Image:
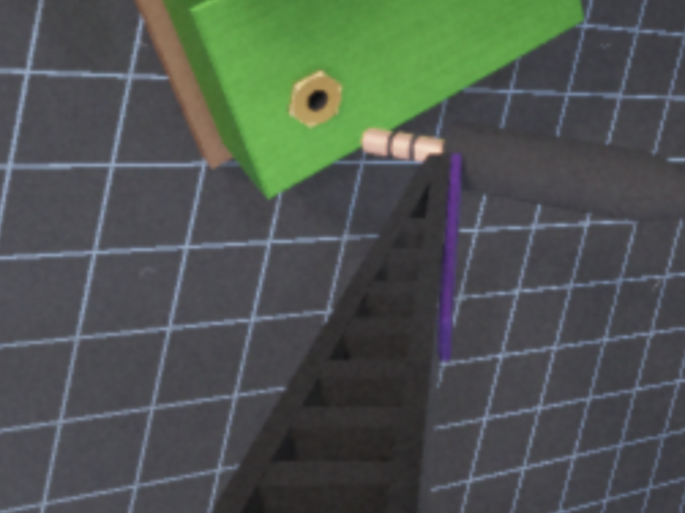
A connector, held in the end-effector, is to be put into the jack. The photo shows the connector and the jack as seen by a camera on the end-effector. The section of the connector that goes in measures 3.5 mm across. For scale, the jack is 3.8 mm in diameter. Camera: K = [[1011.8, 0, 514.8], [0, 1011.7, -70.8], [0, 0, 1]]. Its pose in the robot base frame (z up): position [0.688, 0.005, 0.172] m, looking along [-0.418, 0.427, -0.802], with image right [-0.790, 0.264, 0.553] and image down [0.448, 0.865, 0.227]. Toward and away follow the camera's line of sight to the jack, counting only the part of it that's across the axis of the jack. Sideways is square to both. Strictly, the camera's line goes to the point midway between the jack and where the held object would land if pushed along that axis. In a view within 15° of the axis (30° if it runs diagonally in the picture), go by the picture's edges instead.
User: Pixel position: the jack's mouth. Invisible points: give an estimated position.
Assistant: [317, 100]

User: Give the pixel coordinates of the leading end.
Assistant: [366, 139]

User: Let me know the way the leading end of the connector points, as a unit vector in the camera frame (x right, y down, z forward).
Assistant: [-0.93, -0.07, 0.36]

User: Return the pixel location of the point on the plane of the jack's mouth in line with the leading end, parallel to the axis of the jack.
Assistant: [316, 94]

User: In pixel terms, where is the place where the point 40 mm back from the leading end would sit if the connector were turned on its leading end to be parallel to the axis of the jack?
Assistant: [519, 277]

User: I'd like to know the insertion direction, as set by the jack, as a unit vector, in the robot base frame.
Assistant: [0.00, 0.00, -1.00]

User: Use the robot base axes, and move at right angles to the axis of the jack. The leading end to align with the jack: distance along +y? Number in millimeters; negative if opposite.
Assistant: 1.0

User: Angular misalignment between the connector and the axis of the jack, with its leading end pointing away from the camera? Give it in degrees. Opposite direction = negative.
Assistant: -22.1

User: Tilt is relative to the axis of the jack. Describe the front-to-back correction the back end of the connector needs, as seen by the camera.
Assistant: Leaning toward the camera

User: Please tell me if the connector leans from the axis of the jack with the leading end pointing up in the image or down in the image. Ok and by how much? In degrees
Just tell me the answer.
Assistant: Down, 27.7 degrees

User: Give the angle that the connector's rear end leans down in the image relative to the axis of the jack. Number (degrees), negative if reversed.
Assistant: -27.7

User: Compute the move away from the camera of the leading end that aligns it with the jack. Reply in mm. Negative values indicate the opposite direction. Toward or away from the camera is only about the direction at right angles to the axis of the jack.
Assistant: 0.8

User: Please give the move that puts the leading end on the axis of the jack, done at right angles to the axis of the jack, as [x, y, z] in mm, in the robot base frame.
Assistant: [0.3, 1.0, 0.0]
